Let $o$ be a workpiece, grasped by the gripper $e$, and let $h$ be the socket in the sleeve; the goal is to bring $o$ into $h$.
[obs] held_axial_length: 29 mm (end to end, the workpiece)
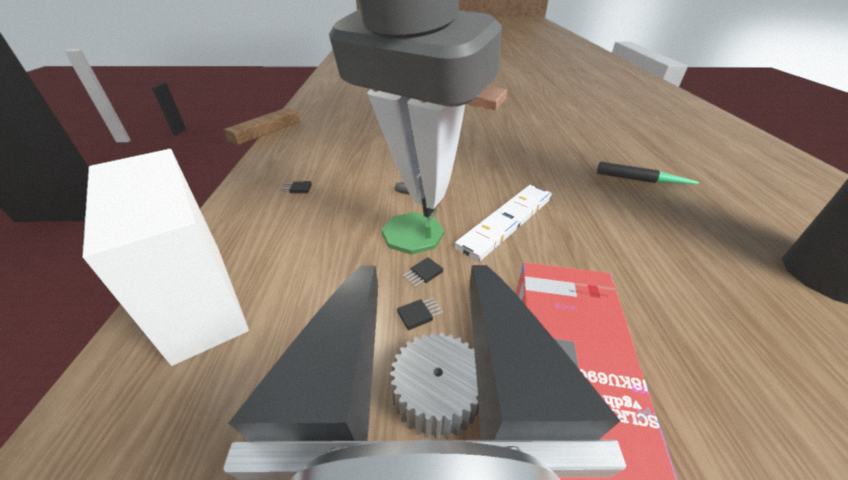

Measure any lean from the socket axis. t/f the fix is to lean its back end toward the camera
false
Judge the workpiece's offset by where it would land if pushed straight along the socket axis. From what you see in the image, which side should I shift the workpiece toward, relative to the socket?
The left
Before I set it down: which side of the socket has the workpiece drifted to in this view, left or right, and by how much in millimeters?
Right, 3.2 millimeters
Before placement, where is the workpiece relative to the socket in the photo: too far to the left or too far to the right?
It's too far to the right.
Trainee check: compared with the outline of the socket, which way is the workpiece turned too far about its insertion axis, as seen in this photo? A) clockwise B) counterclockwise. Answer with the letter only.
A
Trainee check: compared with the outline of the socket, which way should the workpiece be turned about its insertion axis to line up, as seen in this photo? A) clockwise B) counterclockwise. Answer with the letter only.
B
